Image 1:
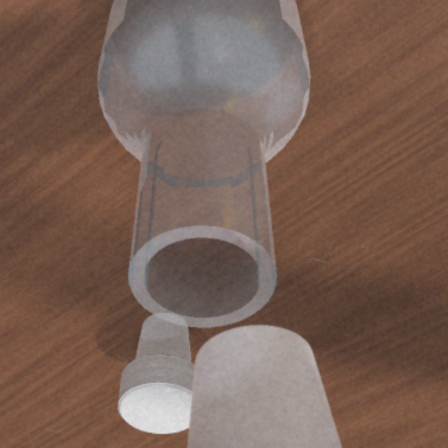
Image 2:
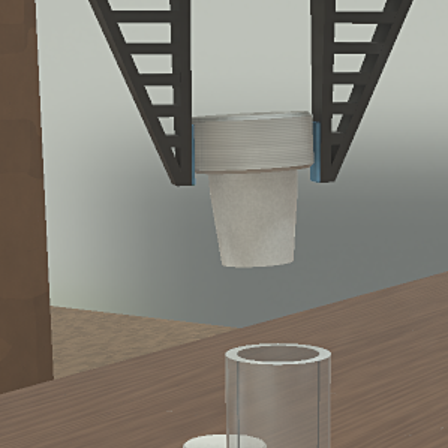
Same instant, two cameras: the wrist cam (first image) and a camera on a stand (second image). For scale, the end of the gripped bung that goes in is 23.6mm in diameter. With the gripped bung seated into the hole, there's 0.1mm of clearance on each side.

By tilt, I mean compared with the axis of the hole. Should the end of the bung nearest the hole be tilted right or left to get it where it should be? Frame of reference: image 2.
left
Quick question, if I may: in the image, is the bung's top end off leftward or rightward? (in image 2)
It is off 3° leftward.
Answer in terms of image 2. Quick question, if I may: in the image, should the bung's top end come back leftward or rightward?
It should come back 3° rightward.
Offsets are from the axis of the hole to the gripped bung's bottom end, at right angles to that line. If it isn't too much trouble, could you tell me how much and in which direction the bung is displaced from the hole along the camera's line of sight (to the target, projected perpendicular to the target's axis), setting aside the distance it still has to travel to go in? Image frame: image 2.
13.3 mm toward the camera
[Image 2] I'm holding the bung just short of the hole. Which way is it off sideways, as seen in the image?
Left.
